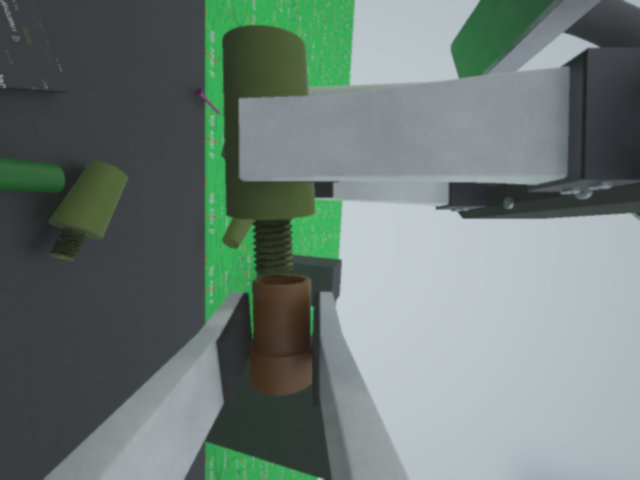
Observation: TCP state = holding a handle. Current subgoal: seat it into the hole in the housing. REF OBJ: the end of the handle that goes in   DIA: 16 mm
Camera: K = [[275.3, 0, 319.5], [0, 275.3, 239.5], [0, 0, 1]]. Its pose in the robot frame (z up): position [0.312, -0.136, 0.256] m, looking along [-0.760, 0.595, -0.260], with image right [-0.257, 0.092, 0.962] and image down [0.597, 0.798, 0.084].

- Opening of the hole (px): (281, 279)
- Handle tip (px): (274, 268)
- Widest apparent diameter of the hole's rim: 45 px
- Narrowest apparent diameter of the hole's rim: 9 px
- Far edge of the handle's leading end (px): (274, 263)
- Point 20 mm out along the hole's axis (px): (281, 225)
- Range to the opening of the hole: 10.4 cm
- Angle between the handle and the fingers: 90 deg
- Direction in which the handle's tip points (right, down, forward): [0.00, 0.97, 0.23]
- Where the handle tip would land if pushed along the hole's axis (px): (274, 274)
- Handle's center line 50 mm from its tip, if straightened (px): (272, 142)

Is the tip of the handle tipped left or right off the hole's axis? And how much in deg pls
Right, 1 deg

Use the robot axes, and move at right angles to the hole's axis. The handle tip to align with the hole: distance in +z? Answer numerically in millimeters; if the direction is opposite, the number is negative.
6.7

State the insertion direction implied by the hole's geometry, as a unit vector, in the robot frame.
[0.54, 0.84, 0.07]

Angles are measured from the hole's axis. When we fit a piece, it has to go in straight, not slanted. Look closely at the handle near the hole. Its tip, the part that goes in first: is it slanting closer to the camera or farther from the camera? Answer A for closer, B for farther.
B

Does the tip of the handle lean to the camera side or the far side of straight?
It leans to the far side, by 10°.

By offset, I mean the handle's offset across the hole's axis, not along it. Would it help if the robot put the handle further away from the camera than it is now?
No

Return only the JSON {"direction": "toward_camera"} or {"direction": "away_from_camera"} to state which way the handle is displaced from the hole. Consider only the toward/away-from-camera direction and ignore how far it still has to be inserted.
{"direction": "away_from_camera"}

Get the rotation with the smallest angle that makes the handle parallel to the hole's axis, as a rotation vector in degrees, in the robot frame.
[2, -1, -9]
